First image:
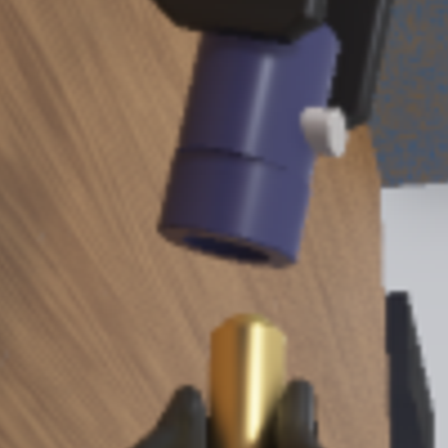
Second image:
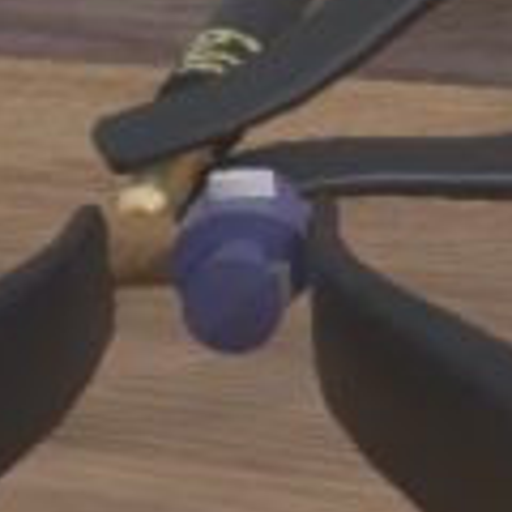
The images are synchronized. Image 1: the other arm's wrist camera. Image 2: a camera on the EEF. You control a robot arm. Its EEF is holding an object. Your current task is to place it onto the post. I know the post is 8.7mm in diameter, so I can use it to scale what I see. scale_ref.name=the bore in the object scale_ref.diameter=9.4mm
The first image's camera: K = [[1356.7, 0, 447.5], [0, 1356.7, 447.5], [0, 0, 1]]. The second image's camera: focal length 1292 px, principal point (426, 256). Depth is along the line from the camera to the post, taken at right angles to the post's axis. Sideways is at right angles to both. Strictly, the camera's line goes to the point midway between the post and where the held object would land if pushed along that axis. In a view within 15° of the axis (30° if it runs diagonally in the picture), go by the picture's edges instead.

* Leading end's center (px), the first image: (226, 249)
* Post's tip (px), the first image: (248, 320)
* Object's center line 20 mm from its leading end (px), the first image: (265, 66)
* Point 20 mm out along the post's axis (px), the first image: (253, 162)
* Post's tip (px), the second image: (139, 220)
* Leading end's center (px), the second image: (251, 217)
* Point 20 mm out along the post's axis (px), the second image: (99, 290)
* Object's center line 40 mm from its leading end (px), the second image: (232, 307)
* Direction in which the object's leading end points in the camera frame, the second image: [-0.08, -0.27, 0.96]
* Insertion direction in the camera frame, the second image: [0.07, -0.47, 0.88]
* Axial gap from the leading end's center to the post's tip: 2.0 mm
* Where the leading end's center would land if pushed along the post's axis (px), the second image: (254, 211)
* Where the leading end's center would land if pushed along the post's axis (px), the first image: (226, 267)
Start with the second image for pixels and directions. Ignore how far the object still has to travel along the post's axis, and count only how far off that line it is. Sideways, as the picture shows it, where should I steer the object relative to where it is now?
Further left
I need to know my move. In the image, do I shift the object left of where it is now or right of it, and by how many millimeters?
Left of it, 13.8 mm
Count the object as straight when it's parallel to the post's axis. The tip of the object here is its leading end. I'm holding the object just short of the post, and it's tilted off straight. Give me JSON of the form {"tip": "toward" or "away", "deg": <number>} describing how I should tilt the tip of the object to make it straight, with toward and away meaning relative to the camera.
{"tip": "toward", "deg": 14.8}
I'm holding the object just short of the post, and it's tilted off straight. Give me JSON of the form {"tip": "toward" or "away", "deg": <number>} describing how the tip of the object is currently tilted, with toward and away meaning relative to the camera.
{"tip": "away", "deg": 14.8}
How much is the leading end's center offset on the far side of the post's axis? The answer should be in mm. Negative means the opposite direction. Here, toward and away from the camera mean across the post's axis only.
-9.5
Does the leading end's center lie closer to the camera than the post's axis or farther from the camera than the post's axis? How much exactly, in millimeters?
Closer, 9.5 mm
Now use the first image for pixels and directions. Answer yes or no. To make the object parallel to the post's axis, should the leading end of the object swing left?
No
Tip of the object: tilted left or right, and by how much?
Left by 9.6°
